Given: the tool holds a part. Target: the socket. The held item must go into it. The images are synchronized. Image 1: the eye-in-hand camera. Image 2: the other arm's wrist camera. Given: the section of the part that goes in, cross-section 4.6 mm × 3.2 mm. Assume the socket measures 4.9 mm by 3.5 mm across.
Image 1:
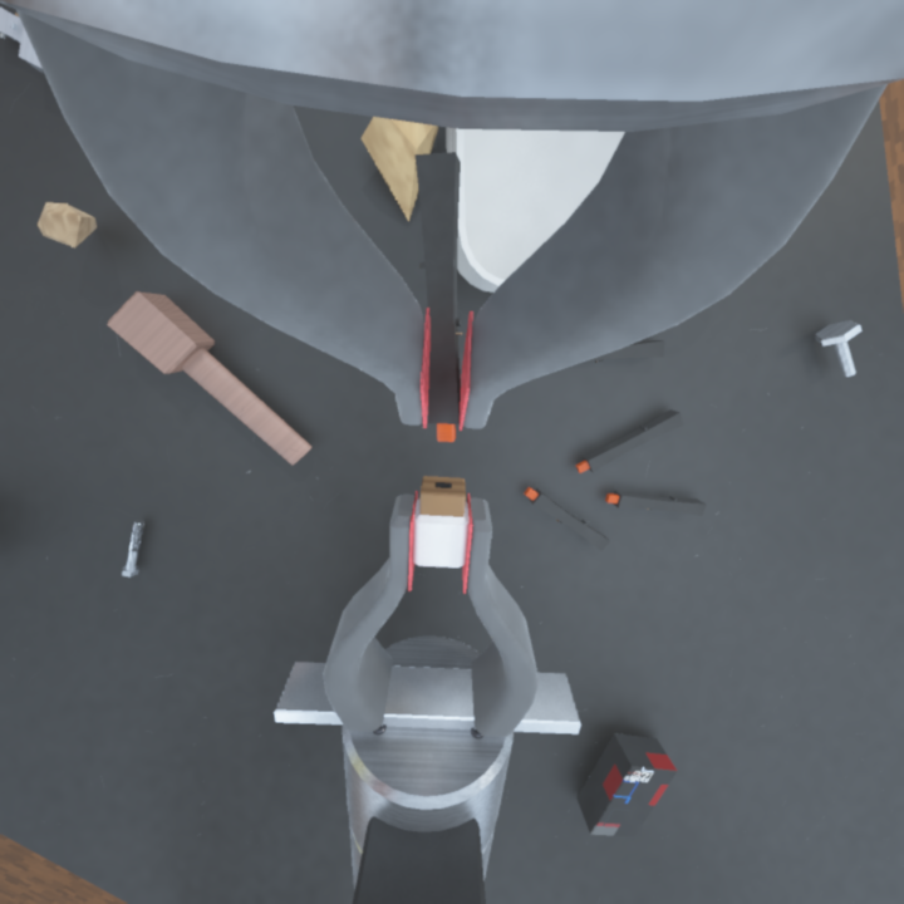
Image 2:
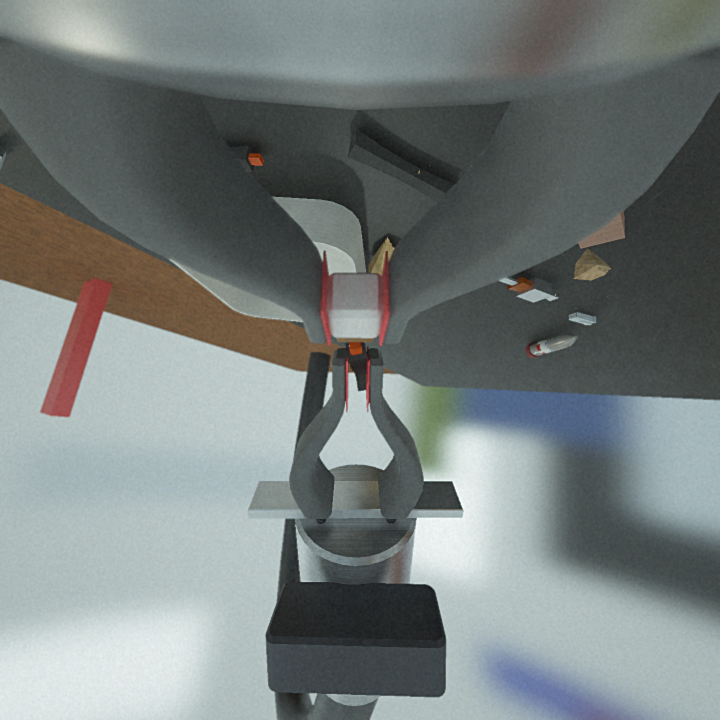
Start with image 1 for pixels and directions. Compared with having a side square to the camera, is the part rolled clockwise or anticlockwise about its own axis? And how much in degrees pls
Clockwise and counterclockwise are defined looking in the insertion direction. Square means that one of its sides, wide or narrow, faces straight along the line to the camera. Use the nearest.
Hard to tell from this view: somewhere between 38 deg clockwise and 4 deg clockwise. A closer look or another angle would help.
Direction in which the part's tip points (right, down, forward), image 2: [-0.07, -0.32, -0.95]
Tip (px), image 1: (446, 439)
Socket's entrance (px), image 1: (443, 485)
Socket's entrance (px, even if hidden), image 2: (355, 327)
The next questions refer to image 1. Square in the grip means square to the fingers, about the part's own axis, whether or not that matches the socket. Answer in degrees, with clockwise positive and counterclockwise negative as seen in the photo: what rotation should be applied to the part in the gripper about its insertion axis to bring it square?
-8°
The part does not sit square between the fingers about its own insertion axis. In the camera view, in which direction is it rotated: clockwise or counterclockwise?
Clockwise
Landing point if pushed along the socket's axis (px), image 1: (443, 487)
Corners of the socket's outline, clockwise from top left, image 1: (435, 481), (452, 482), (452, 488), (434, 487)
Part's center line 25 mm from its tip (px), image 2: (359, 365)
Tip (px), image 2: (355, 345)
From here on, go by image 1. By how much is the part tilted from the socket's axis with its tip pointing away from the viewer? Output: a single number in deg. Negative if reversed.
1
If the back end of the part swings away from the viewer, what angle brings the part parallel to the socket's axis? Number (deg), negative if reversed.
1
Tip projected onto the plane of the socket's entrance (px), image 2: (355, 330)
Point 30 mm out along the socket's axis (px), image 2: (355, 354)
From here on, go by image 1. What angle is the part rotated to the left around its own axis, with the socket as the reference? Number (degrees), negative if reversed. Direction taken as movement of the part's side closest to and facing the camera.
8
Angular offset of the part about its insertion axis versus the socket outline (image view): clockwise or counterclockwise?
clockwise
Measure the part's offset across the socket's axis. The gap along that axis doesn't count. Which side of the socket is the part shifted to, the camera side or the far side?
The camera side, 1.3 mm.
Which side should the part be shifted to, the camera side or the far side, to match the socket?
The far side, 1.3 mm.
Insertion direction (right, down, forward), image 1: [-0.06, 0.92, 0.39]
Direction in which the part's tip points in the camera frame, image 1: [0.02, 0.91, 0.41]
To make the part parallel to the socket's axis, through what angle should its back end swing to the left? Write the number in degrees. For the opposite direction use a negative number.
-5
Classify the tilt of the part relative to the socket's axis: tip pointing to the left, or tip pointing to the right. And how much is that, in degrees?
Right, 5 deg
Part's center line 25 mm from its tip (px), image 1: (443, 341)
